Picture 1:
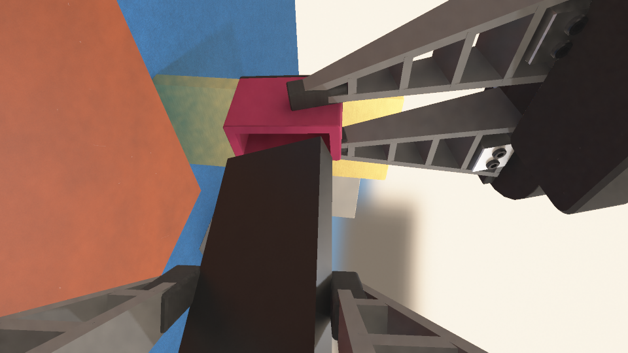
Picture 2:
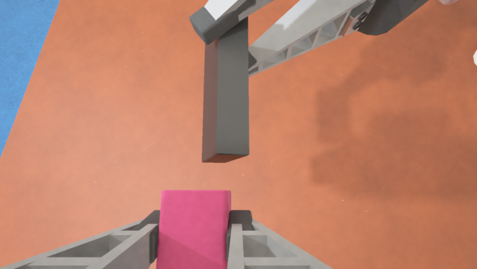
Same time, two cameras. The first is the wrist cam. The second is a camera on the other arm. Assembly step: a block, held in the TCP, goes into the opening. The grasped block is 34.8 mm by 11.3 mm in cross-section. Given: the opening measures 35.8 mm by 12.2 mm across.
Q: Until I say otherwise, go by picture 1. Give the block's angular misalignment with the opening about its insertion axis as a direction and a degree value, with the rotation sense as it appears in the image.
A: anticlockwise 16 deg

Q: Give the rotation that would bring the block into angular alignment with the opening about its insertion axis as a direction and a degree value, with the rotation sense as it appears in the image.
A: clockwise 16 deg

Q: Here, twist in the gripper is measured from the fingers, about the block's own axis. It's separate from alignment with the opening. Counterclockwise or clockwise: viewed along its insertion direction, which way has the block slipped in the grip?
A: It has slipped counterclockwise in the grip.

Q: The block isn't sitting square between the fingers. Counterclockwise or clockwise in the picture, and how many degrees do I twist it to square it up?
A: Clockwise, 22°

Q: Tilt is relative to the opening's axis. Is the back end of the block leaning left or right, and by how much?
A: Right, 2°

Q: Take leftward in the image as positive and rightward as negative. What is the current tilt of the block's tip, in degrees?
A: 2°

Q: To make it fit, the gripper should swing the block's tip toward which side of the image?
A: Right

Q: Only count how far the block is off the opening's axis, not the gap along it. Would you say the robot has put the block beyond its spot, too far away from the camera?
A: No
